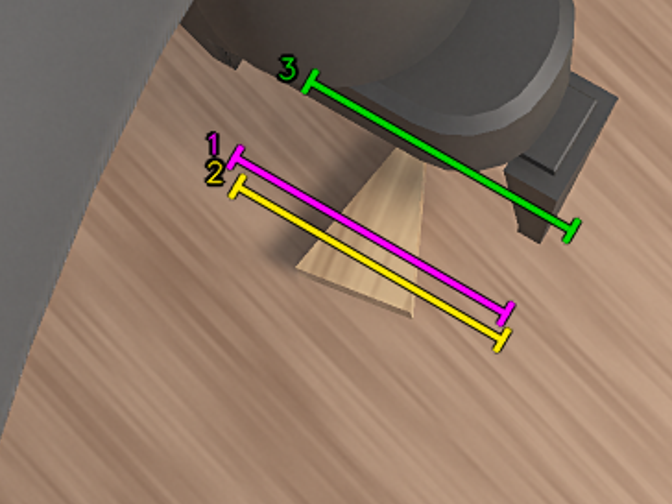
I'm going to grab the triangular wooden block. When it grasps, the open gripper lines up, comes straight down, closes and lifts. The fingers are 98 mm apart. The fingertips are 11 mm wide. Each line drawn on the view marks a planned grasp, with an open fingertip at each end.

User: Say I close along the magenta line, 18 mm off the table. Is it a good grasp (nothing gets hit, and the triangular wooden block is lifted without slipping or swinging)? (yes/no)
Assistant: no
